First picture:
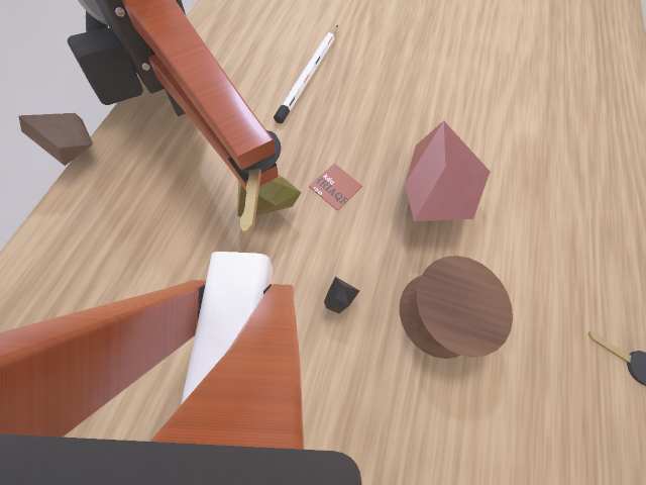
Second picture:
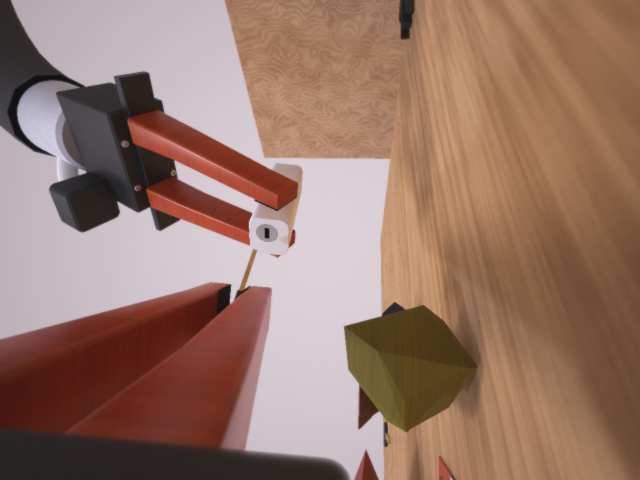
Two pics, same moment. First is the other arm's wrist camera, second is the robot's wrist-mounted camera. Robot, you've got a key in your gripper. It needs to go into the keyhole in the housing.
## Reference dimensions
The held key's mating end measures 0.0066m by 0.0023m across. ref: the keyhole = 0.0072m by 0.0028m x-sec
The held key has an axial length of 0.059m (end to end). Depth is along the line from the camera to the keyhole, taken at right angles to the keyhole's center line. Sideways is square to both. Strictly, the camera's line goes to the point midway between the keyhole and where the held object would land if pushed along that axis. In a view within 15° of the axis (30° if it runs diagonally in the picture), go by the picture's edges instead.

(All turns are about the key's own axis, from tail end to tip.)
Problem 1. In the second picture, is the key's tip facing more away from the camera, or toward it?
Away
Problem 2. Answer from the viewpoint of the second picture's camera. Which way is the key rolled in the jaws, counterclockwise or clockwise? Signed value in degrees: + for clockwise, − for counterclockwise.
18
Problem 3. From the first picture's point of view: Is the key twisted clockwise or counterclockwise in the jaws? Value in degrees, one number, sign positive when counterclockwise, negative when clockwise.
18
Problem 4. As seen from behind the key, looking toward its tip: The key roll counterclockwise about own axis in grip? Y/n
No
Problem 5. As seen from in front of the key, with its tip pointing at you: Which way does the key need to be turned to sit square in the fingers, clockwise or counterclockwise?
Clockwise
